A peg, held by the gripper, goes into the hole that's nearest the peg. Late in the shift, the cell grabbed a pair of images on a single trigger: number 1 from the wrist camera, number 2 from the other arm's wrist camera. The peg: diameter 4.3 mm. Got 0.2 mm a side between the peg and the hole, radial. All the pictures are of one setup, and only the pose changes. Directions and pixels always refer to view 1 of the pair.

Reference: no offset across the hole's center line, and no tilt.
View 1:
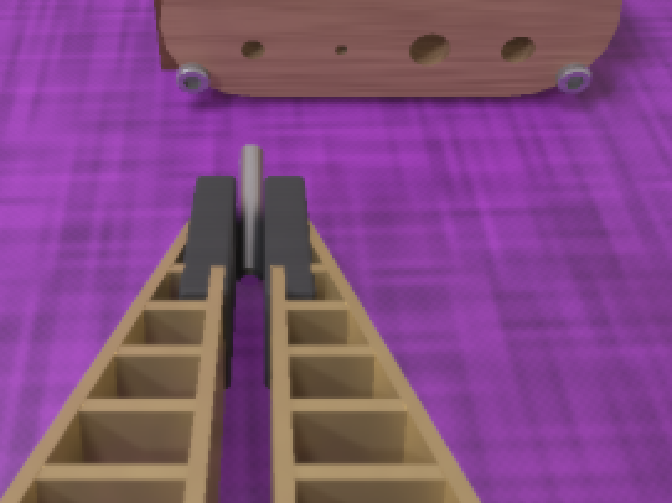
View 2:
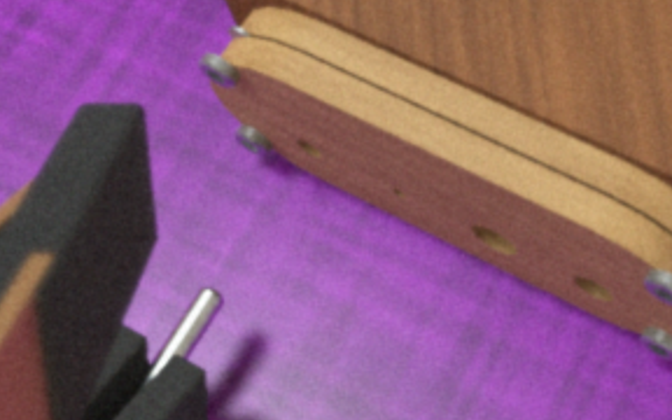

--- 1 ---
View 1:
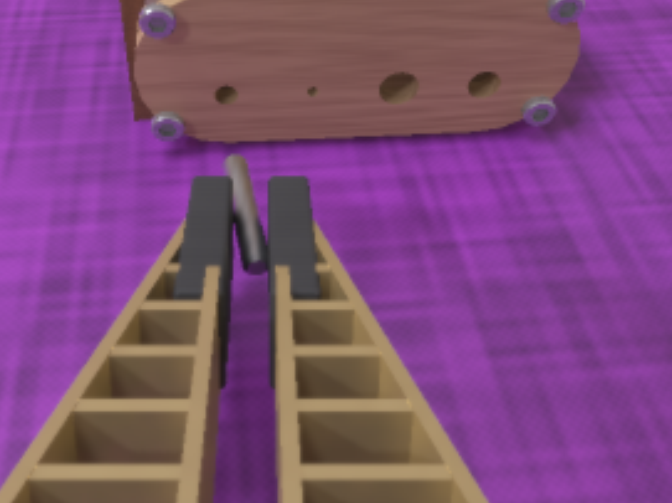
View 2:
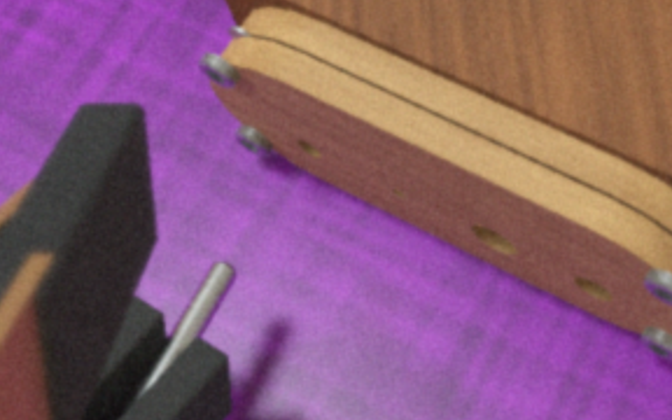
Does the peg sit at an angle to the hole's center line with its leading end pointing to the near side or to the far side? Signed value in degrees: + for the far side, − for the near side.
+7
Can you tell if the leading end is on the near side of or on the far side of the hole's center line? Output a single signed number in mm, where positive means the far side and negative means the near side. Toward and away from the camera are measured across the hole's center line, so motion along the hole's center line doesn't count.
-3
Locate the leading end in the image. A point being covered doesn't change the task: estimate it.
x=234, y=162

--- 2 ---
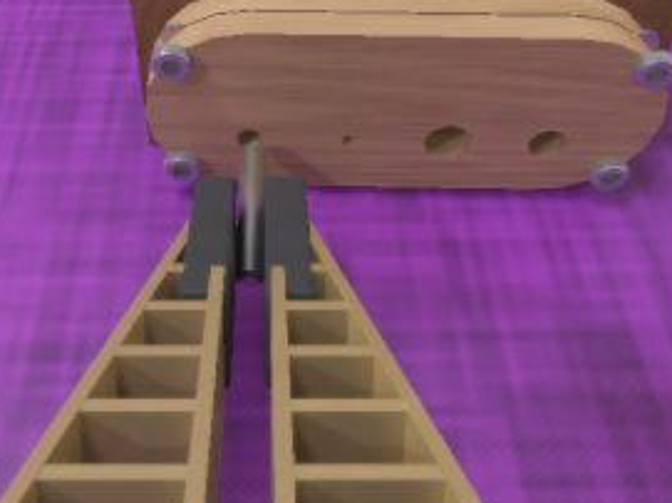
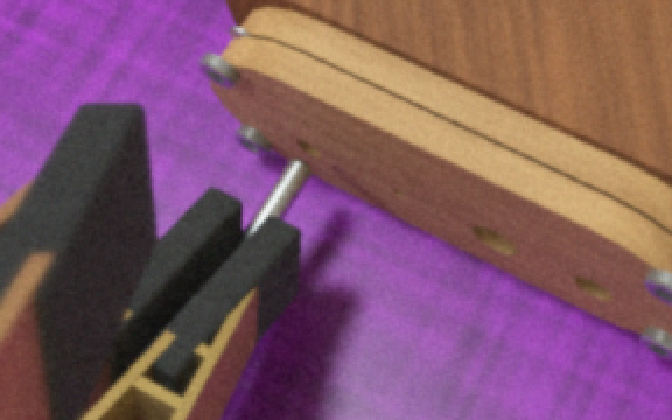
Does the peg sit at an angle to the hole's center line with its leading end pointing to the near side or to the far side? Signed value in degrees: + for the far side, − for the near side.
0
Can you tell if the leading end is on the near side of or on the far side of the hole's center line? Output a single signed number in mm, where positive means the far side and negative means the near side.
-1
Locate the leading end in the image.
x=254, y=148

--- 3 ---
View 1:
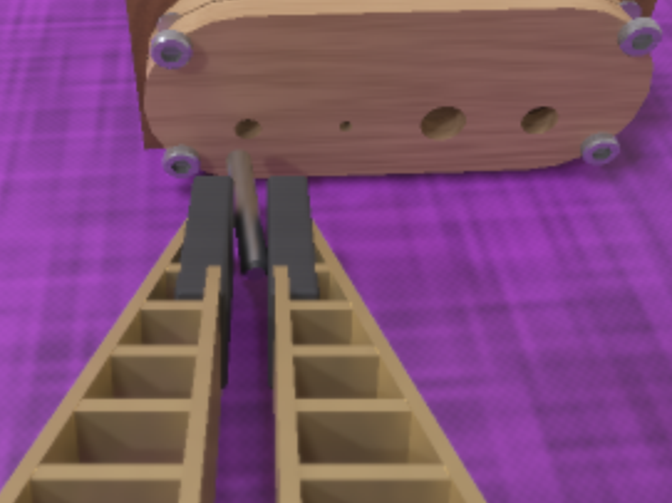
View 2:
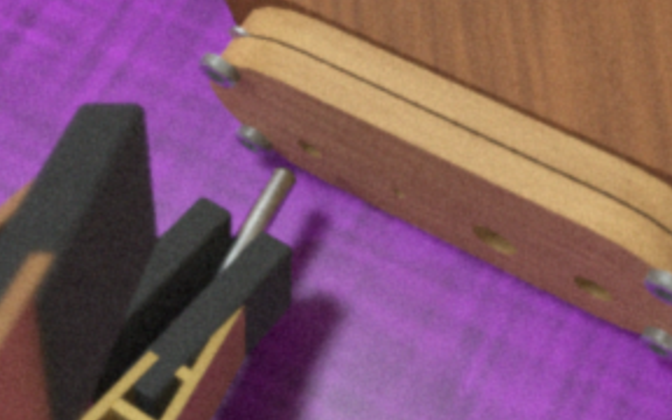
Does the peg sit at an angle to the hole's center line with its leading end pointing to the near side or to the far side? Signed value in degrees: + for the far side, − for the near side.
+4
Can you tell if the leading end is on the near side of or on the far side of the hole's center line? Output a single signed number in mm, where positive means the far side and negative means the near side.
+2
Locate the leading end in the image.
x=238, y=156

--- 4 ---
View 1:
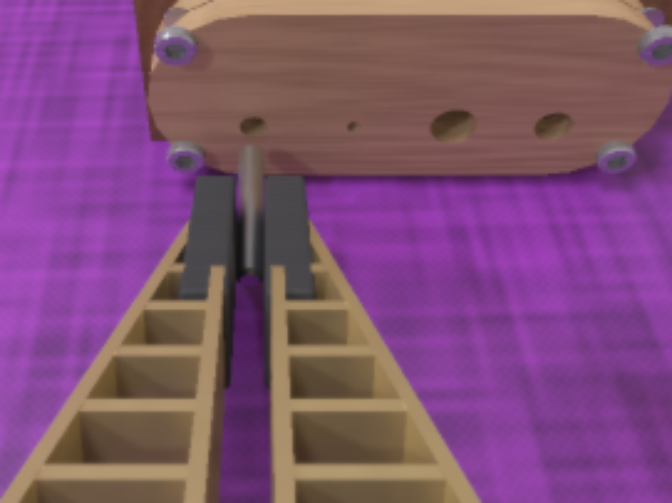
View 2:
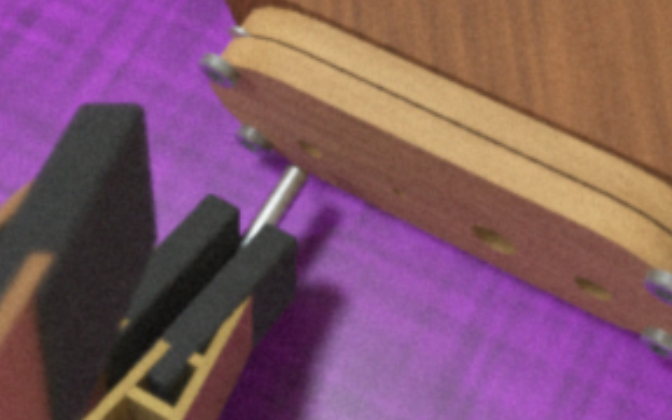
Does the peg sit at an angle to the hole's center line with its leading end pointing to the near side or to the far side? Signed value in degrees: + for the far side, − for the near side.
0
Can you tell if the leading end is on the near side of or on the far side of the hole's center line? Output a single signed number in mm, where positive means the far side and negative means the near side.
+3
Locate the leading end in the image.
x=251, y=150

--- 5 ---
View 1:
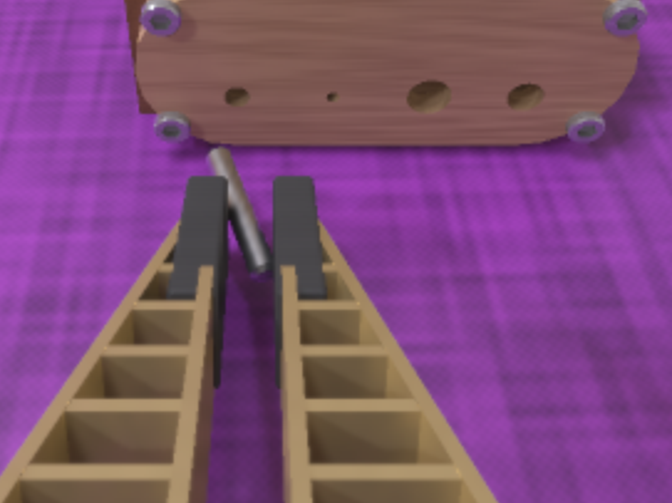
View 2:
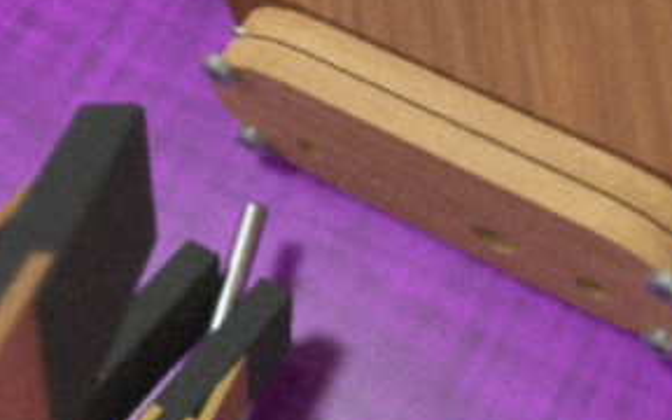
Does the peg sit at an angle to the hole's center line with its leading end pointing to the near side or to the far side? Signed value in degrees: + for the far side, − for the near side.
+2
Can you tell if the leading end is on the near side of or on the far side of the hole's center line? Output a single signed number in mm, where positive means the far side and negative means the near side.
+3
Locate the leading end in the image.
x=217, y=154
